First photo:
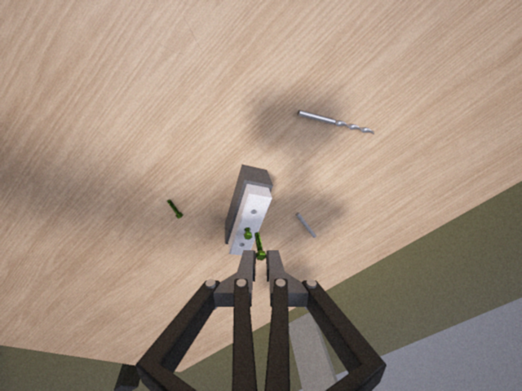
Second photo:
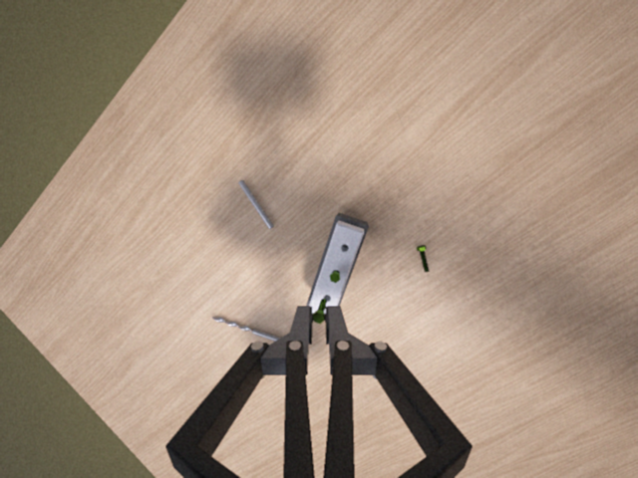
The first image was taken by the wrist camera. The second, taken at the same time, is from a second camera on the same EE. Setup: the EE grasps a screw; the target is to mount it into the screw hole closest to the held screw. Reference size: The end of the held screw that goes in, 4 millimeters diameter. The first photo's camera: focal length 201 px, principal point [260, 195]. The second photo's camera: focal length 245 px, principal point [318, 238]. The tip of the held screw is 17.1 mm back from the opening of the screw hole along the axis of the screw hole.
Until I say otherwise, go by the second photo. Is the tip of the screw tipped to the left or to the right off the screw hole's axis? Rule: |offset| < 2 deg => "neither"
neither

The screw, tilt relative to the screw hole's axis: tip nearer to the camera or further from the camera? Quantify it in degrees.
0 deg

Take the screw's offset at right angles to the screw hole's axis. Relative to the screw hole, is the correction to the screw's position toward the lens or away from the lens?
Away from the lens
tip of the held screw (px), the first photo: [256, 233]
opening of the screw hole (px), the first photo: [253, 212]
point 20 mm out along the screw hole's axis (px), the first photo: [257, 230]
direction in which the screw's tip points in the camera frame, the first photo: [-0.15, -0.56, 0.82]
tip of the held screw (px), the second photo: [323, 301]
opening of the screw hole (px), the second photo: [327, 298]
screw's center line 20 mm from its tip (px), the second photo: [318, 317]
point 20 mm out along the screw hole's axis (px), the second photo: [323, 312]
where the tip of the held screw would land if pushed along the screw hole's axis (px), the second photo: [327, 290]
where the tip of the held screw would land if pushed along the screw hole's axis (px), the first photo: [254, 218]

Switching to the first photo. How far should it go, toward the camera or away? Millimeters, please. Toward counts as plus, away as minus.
+6 mm
